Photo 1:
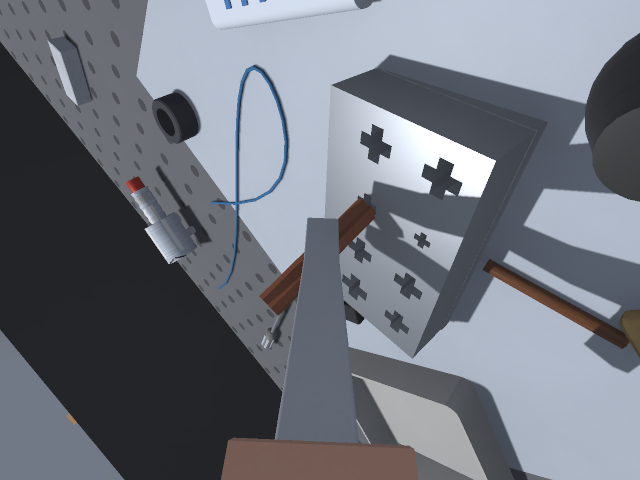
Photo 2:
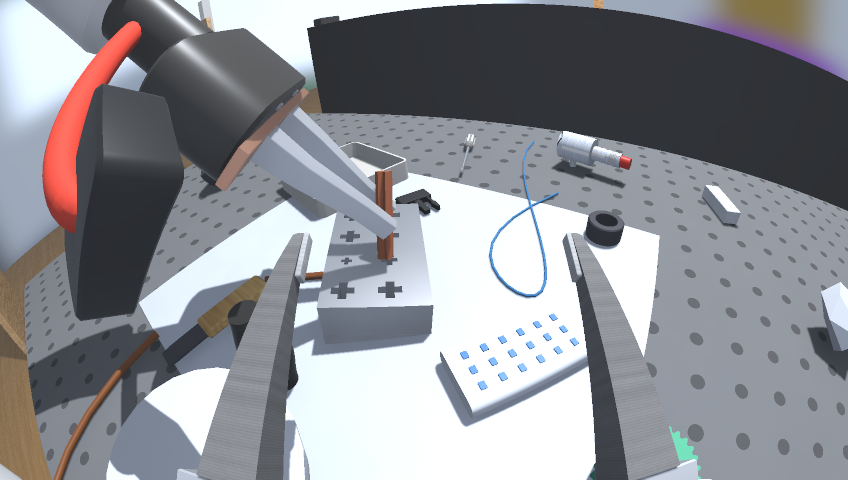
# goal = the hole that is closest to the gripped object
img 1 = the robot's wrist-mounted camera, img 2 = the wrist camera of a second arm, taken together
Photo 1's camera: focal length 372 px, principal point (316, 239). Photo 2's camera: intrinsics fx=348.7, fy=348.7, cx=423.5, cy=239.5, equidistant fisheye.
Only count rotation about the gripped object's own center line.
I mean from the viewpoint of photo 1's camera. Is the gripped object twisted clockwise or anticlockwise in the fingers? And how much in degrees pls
29 degrees anticlockwise
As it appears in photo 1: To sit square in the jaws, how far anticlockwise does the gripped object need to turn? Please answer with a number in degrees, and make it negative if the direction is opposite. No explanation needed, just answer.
-29
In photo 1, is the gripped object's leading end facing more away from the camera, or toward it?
away
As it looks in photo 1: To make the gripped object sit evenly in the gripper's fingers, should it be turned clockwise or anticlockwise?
clockwise
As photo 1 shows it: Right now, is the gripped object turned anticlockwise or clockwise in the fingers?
anticlockwise
